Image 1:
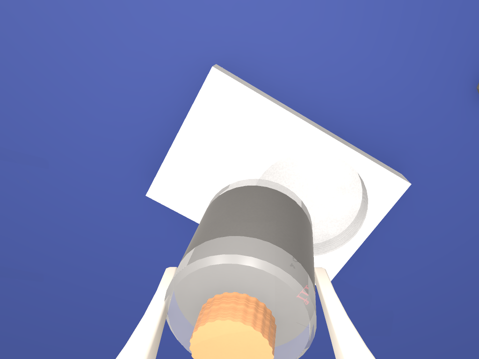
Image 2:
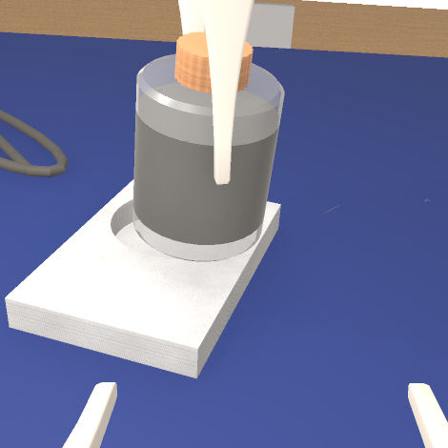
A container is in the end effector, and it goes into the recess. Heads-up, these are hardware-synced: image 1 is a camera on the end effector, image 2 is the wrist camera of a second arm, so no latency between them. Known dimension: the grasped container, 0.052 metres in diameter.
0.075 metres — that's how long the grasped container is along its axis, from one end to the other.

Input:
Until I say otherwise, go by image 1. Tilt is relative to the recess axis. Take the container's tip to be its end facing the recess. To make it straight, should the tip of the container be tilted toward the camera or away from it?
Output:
The tip should be tilted 2° away from the camera.
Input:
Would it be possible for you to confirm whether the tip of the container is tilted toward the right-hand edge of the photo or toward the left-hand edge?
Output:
It is tilted toward the right-hand edge.
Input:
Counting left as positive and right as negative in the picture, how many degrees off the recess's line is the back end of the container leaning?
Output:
5°
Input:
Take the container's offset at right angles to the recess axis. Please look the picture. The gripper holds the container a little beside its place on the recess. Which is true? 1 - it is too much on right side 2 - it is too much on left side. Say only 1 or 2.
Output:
2
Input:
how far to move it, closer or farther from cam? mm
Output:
closer, 1 mm
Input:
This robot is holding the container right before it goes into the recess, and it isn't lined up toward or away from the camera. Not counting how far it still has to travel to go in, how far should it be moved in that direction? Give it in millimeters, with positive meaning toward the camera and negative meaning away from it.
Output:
+1 mm
